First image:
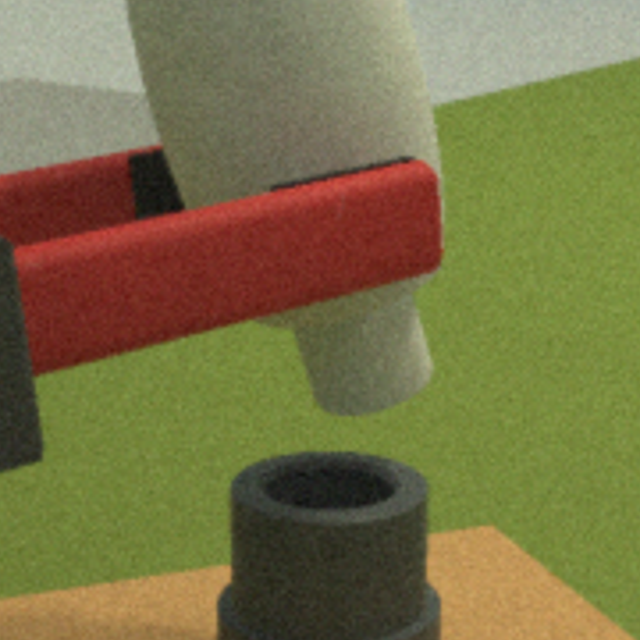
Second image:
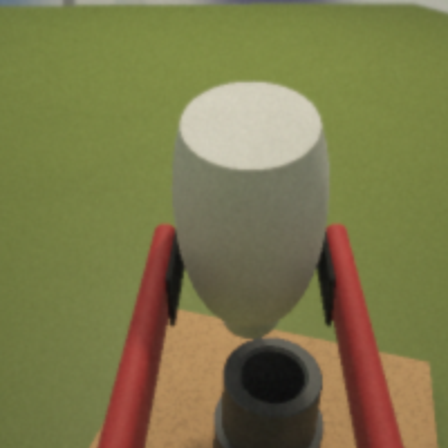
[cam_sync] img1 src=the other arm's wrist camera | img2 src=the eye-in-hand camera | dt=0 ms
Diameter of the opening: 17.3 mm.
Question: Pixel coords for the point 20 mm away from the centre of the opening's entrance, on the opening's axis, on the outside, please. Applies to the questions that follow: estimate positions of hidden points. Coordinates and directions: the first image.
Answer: (329, 339)
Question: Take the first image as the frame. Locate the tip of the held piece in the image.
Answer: (374, 386)
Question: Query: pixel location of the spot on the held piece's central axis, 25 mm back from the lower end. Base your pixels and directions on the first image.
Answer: (325, 220)
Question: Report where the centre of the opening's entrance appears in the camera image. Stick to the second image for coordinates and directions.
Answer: (272, 373)
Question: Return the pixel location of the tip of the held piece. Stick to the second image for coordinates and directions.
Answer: (250, 312)
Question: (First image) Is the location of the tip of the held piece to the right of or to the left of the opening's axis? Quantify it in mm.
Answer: Right, 6.0 mm
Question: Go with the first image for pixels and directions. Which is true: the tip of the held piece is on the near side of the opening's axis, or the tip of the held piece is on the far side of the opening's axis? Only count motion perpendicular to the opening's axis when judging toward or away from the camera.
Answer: Far side
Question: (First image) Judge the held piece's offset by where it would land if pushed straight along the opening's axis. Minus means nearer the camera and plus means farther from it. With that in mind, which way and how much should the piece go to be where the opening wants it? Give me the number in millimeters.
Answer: -12.2 mm
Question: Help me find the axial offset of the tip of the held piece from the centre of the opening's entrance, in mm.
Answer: 9.7 mm
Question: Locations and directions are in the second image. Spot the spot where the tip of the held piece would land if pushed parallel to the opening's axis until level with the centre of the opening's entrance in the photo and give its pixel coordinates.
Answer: (248, 338)
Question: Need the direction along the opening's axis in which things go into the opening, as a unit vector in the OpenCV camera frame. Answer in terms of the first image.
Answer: [-0.01, 0.94, 0.35]
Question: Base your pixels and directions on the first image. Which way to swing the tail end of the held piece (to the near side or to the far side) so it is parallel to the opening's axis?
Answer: Far side
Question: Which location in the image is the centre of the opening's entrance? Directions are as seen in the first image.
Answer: (329, 483)
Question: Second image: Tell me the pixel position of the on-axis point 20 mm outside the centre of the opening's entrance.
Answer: (278, 314)
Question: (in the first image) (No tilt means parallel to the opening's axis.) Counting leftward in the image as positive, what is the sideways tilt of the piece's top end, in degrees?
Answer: 16°
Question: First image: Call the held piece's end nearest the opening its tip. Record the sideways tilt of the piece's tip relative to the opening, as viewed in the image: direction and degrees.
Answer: Right, 16°
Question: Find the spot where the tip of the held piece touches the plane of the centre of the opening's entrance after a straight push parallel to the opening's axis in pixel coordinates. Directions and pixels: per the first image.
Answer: (373, 452)
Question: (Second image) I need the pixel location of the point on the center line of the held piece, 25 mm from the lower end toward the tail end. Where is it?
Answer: (250, 258)
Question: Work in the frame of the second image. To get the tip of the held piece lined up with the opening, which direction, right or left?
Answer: Right
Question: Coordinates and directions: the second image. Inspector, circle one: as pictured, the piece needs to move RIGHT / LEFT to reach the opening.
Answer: Right
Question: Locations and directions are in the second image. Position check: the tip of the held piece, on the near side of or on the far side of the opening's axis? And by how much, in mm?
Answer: Far side, 11.4 mm
